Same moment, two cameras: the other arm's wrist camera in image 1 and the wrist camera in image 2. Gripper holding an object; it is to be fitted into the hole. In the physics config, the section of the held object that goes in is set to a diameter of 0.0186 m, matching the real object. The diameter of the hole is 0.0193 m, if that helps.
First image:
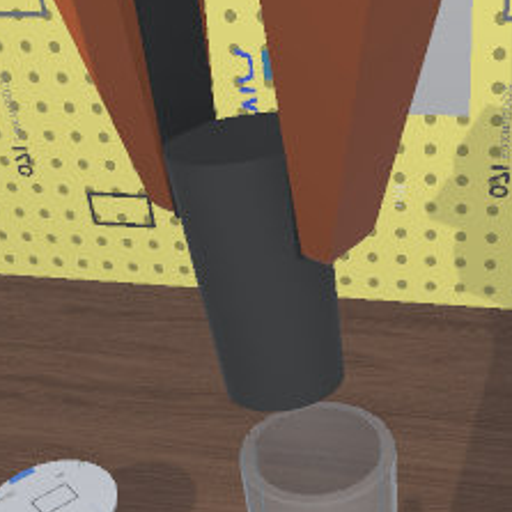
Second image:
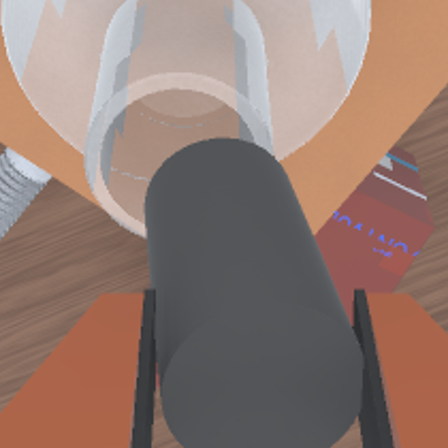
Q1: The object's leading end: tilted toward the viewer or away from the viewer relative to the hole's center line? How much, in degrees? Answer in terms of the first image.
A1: 6.7 degrees toward
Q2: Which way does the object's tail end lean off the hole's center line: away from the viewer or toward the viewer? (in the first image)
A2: Away
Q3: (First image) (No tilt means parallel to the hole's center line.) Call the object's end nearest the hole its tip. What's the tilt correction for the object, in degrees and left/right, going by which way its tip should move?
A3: 3.2° left
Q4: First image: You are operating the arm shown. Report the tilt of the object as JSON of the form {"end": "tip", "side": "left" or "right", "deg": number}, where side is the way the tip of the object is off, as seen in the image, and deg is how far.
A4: {"end": "tip", "side": "right", "deg": 3.2}
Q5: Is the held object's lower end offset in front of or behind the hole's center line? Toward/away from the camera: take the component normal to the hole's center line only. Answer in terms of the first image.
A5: Behind
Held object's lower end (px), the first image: x=285, y=378
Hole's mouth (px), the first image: x=317, y=449
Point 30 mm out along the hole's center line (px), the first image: x=299, y=275
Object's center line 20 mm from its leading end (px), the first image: x=262, y=251
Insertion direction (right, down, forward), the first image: [0.06, 0.77, 0.63]
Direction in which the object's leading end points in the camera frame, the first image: [0.13, 0.83, 0.54]
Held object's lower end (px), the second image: x=218, y=204
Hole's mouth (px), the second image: x=178, y=161
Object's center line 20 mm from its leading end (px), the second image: x=242, y=299
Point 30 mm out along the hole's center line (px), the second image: x=172, y=286
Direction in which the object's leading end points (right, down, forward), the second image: [-0.12, -0.44, 0.89]
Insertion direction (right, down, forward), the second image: [0.00, -0.40, 0.92]
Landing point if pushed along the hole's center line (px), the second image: x=218, y=163
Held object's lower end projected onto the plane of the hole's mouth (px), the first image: x=292, y=436
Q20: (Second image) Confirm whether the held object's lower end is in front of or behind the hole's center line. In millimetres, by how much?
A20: 0.1 mm behind
